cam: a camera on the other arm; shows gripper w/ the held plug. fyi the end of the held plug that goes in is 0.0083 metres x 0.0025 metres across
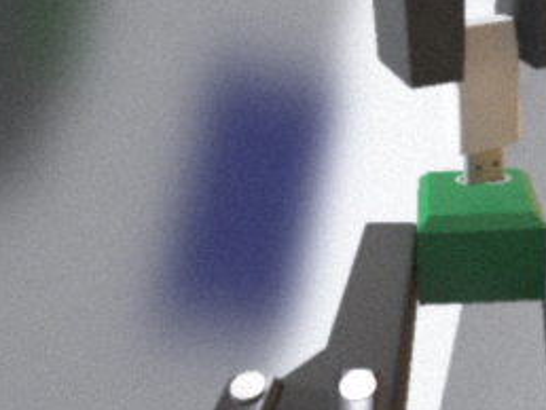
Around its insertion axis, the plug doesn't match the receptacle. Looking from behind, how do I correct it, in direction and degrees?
Clockwise by 28°

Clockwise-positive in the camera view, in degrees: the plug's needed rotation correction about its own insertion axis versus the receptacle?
28°

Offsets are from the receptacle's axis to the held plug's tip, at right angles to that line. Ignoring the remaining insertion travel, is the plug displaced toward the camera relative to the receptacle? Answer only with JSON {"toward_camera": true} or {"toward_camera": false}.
{"toward_camera": true}

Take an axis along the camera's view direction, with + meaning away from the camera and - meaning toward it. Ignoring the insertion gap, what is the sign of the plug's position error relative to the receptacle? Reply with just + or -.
-

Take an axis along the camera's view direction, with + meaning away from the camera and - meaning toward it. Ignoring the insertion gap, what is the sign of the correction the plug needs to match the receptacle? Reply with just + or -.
+
